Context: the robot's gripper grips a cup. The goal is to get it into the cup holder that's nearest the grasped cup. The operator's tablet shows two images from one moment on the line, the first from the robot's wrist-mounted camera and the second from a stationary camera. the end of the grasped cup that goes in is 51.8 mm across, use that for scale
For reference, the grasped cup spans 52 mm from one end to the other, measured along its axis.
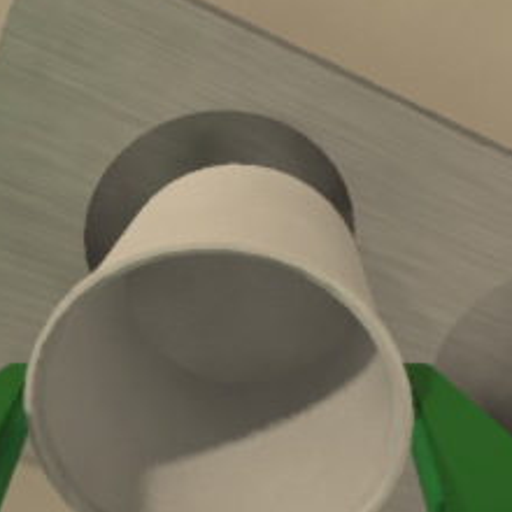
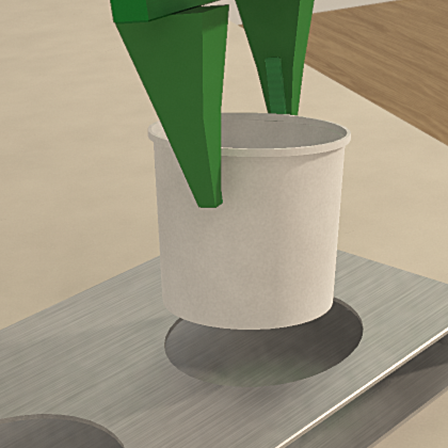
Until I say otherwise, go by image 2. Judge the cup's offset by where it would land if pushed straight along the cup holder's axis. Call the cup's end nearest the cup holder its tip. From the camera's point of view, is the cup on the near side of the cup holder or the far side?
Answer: The near side.

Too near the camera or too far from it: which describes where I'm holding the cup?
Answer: Too near the camera.

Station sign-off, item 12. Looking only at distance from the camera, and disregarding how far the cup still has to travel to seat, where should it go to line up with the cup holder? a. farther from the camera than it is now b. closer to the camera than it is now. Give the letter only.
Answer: a

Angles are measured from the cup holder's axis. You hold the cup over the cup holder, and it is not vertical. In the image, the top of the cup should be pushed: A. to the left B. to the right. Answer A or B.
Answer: A

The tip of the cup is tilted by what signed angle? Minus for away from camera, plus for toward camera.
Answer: +7.4°

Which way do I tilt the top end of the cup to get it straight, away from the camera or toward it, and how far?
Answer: Toward the camera, 7.4 degrees

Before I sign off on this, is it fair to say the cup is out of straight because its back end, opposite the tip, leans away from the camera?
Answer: Yes

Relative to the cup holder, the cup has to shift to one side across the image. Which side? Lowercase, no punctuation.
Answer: right
